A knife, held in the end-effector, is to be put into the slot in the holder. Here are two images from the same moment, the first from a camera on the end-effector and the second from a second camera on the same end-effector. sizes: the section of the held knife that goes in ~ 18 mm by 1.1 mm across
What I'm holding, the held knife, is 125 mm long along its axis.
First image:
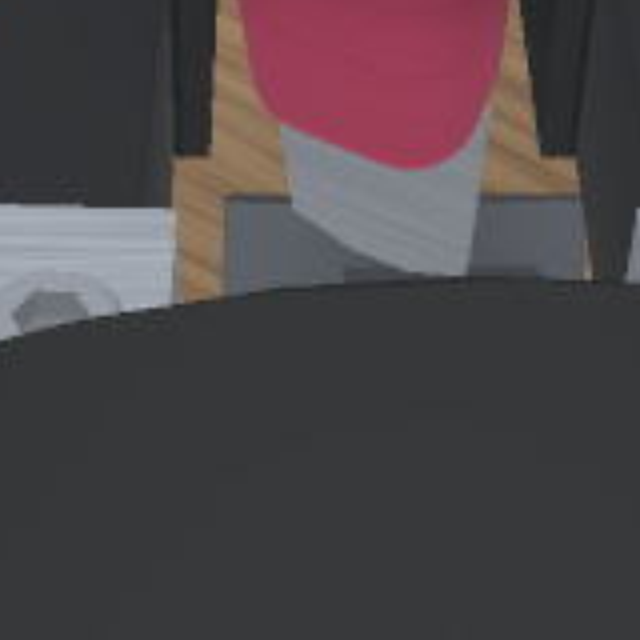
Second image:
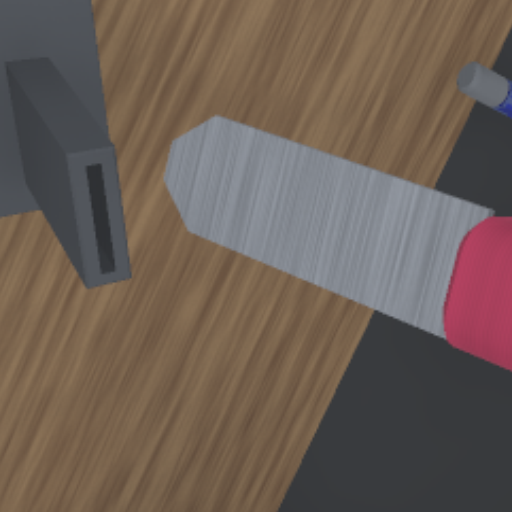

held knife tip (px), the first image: (380, 257)
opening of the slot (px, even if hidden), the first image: (469, 347)
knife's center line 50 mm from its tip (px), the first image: (377, 107)
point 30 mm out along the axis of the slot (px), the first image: (500, 401)
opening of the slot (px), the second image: (101, 220)
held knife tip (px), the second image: (169, 160)
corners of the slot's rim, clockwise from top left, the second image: (85, 166), (101, 163), (116, 271), (101, 274)
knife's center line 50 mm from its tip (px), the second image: (420, 256)
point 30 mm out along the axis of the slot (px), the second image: (164, 316)
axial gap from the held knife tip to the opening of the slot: 0.30 cm
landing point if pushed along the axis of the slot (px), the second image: (163, 152)
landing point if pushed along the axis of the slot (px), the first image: (379, 254)
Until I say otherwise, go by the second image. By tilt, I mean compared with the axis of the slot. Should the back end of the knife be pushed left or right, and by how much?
Left, 21°
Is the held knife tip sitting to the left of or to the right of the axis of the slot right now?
right
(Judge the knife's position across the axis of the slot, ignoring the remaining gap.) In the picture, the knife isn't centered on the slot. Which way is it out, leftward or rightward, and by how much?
Rightward, 11.2 mm
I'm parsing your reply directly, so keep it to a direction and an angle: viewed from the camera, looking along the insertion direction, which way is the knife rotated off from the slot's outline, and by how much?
clockwise 23°
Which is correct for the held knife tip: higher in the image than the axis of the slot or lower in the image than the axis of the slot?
higher
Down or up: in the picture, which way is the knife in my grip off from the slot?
up
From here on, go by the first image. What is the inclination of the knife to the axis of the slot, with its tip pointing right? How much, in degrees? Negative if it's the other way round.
3
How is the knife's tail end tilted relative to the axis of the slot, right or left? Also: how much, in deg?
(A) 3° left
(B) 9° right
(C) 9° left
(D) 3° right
A
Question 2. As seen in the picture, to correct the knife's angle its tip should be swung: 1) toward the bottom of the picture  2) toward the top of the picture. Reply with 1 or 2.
2
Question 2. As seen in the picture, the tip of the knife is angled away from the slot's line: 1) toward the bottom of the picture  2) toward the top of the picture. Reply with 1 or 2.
1
